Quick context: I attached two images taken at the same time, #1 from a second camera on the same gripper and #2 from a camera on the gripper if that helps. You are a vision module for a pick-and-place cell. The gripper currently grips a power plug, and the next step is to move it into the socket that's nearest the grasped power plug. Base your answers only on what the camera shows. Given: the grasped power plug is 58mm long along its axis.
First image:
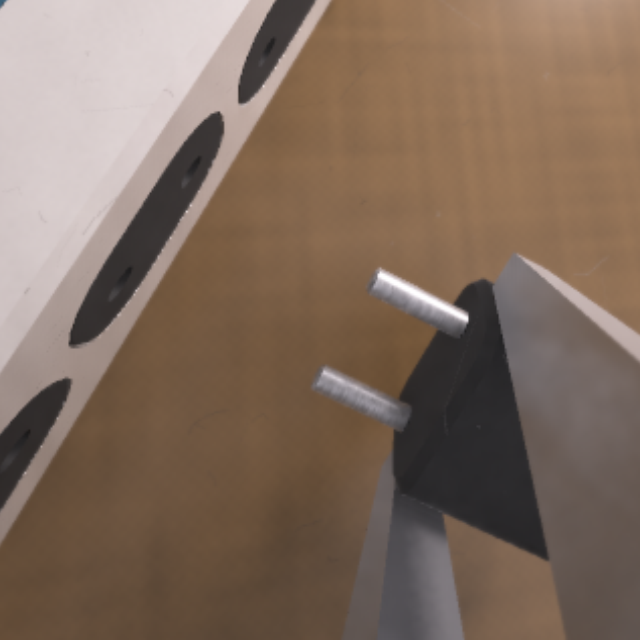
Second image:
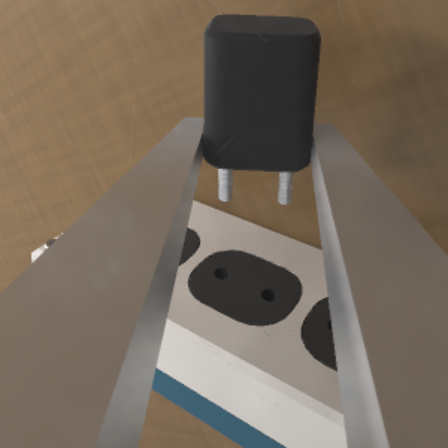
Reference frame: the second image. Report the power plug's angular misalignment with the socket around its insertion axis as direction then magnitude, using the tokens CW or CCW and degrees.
CCW 29
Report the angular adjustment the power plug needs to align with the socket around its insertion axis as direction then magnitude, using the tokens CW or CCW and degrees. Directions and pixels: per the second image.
CW 29
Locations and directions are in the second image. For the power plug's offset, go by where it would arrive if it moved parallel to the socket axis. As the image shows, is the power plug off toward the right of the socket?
Yes
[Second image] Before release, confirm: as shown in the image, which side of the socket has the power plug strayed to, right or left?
Right
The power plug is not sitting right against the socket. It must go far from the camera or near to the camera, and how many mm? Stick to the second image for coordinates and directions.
Near to the camera, by 1.0 mm.
